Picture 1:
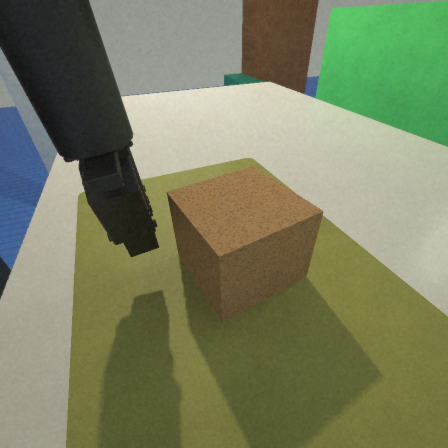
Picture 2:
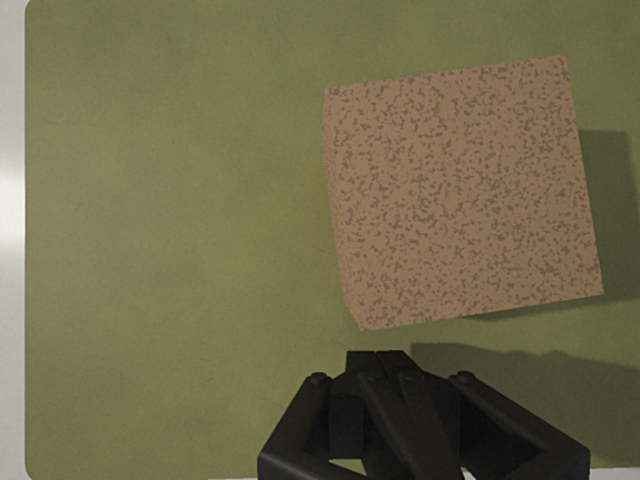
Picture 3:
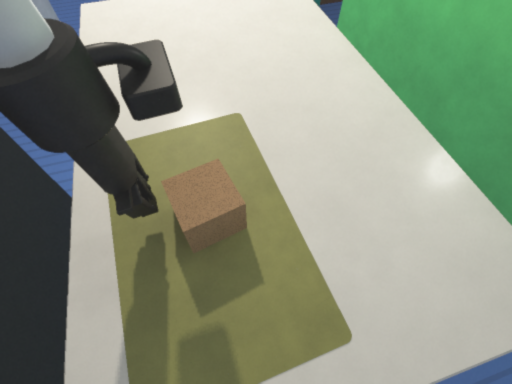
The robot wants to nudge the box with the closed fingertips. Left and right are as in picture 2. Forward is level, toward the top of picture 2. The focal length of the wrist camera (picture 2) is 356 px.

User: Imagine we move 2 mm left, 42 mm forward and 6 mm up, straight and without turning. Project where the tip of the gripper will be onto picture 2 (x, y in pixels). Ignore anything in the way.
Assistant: [371, 255]

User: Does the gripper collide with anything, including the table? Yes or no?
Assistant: Yes

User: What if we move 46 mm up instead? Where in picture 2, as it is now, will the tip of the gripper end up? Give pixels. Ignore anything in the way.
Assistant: [409, 451]

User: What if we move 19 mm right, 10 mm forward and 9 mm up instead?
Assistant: [438, 355]

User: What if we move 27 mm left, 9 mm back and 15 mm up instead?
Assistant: [294, 424]
